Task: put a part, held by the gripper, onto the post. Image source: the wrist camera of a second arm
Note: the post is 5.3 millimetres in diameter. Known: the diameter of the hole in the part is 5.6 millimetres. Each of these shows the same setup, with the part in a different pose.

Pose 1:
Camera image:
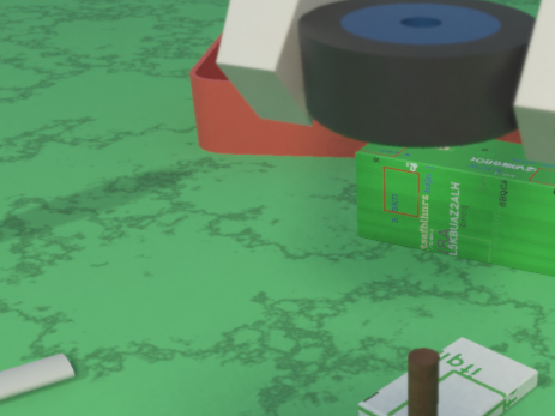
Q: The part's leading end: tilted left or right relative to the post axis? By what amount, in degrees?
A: right, 2°
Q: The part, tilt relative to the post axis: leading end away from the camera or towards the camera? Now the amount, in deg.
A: away, 2°
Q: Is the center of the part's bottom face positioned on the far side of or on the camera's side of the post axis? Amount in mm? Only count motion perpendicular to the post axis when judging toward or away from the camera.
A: far side, 1 mm
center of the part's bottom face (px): (422, 107)

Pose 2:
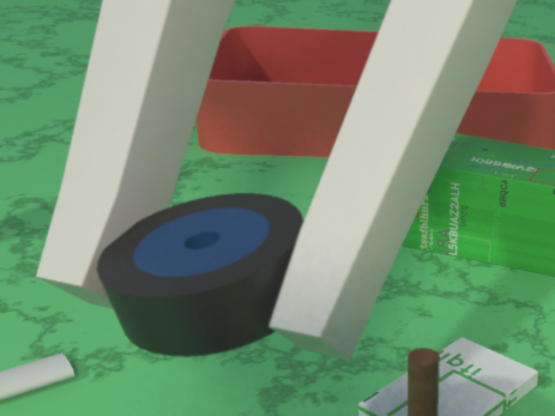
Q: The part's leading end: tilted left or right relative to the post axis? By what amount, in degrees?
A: right, 10°
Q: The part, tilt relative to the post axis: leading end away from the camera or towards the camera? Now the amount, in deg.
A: away, 3°
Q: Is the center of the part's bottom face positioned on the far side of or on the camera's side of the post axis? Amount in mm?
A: far side, 13 mm
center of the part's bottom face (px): (223, 300)

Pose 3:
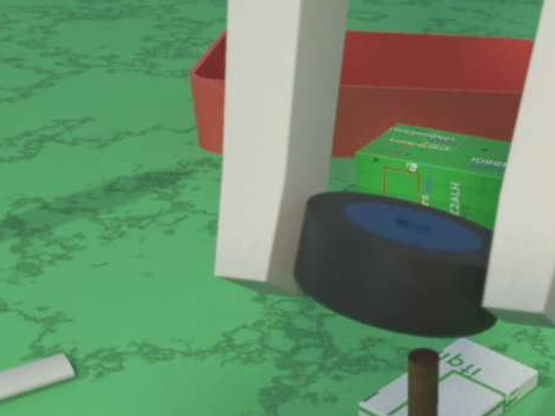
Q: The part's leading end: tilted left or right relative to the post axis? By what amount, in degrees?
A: left, 13°
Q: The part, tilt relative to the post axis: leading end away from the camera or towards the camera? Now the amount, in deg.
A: towards, 10°
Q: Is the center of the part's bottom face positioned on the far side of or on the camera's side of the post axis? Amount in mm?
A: camera's side, 2 mm
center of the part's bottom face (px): (397, 296)

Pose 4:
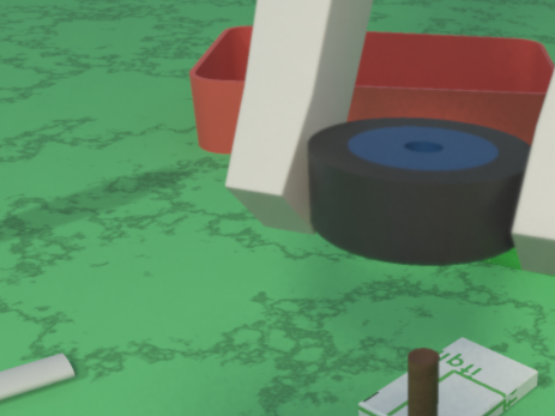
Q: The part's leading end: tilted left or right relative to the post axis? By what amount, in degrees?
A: left, 1°
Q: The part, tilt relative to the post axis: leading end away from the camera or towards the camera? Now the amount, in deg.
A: towards, 3°
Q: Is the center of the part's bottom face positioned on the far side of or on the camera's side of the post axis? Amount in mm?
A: camera's side, 2 mm
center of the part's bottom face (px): (421, 223)

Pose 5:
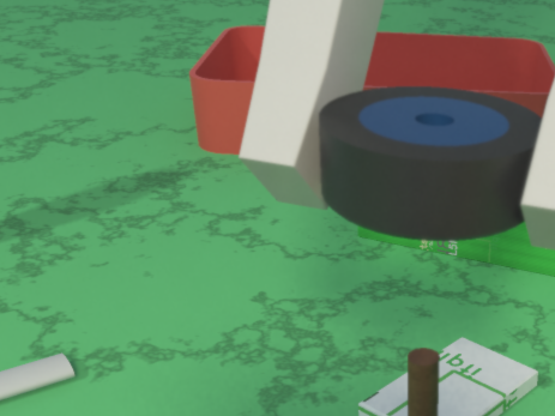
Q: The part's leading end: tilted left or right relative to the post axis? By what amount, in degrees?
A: left, 1°
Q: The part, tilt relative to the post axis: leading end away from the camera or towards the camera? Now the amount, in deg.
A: 0°
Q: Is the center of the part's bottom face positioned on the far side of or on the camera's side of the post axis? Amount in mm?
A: far side, 1 mm
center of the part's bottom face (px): (431, 195)

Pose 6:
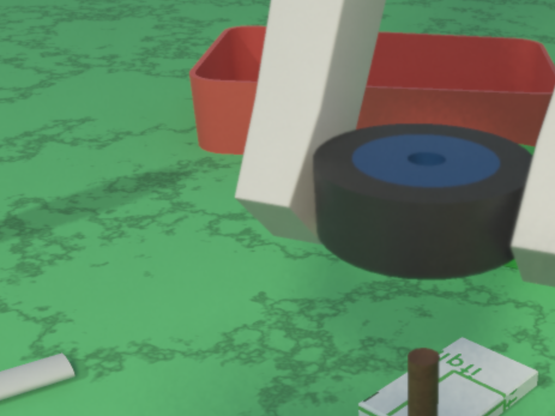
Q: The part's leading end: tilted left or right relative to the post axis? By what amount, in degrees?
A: 0°
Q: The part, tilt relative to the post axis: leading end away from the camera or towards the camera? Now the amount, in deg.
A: 0°
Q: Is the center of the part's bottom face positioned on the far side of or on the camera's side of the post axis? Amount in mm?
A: 0 mm
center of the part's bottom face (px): (425, 232)

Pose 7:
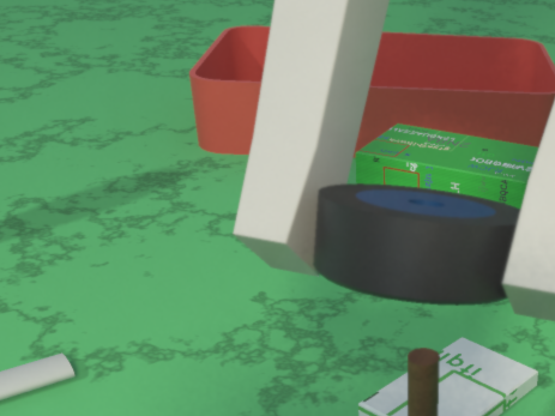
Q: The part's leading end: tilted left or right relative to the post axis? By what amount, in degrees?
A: left, 5°
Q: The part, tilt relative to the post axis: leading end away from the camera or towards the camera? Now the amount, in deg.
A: towards, 14°
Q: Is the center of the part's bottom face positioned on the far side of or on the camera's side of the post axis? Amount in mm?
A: camera's side, 1 mm
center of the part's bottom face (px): (418, 276)

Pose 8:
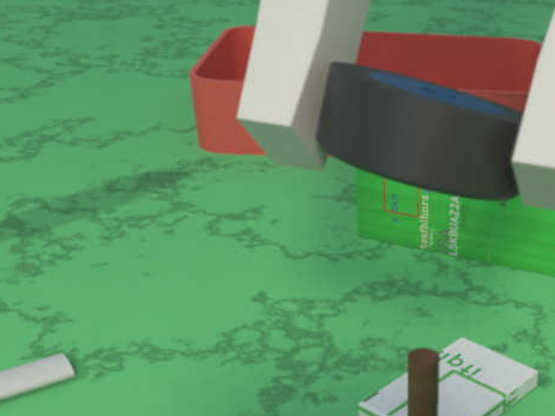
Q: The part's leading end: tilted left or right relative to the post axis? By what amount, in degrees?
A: left, 13°
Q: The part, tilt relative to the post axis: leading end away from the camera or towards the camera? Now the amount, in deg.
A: towards, 11°
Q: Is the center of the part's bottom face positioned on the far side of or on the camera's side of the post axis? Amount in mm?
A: far side, 7 mm
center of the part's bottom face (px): (419, 168)
